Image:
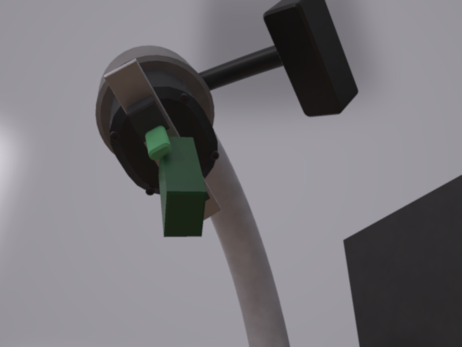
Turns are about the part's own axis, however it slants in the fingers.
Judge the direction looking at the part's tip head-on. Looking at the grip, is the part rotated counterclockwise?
No
